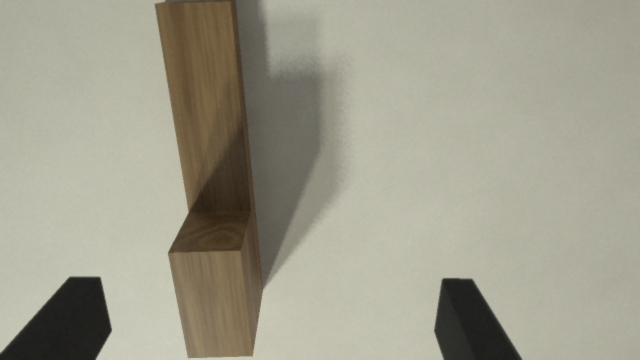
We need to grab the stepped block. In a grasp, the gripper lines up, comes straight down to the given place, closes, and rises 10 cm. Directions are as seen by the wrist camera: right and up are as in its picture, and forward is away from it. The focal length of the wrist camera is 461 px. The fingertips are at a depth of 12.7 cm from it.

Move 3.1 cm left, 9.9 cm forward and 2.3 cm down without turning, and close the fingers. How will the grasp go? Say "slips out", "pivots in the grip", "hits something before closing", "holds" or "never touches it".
holds

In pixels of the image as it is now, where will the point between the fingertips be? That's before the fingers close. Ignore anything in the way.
(229, 298)

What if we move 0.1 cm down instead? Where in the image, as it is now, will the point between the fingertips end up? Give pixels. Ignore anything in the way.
(273, 307)

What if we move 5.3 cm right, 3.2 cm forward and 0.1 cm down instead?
(435, 284)

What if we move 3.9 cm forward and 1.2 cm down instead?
(284, 309)

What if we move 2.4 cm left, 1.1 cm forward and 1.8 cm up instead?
(195, 235)

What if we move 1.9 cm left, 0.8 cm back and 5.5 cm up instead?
(198, 100)

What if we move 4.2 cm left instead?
(121, 305)
